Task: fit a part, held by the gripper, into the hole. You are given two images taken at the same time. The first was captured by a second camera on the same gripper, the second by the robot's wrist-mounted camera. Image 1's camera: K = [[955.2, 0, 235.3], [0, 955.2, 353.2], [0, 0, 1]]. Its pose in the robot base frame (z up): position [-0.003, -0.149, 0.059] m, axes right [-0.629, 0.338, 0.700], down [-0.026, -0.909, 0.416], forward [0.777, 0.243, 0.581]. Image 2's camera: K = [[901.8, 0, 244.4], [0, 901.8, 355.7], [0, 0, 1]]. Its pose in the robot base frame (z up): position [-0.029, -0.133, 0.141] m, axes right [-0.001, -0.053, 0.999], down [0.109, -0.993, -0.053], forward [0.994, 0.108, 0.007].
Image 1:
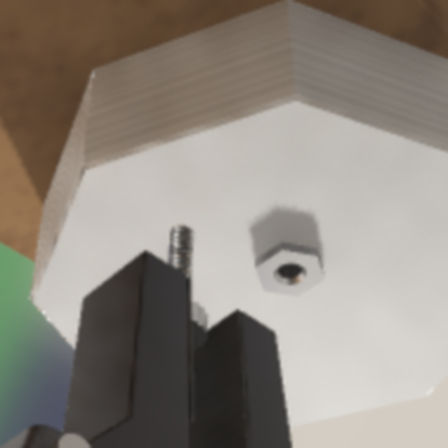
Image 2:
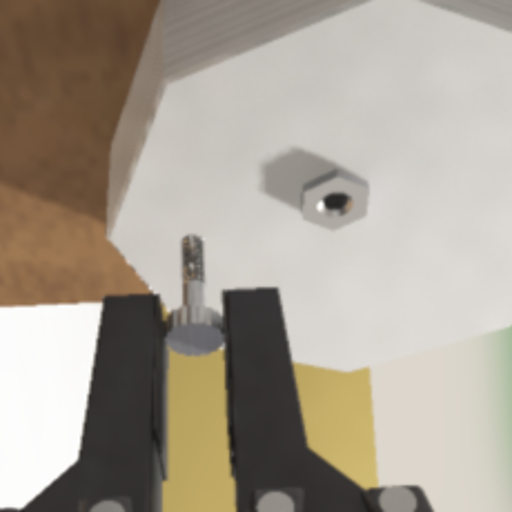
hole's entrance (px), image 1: [290, 274]
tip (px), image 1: [182, 232]
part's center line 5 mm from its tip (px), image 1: [180, 256]
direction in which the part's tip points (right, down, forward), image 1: [0.02, -0.82, 0.57]
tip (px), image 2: [192, 241]
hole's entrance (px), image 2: [335, 204]
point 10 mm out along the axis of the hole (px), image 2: [342, 247]
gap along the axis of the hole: 5.6 mm
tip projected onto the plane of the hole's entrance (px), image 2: [192, 217]
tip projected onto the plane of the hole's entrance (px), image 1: [182, 207]
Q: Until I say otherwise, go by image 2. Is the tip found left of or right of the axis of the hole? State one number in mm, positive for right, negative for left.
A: -25.0
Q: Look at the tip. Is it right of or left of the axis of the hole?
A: left
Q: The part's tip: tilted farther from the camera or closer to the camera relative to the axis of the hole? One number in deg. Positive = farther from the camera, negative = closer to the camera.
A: -3
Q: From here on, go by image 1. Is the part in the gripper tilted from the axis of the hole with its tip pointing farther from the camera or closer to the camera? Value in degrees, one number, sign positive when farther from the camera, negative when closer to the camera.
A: -2
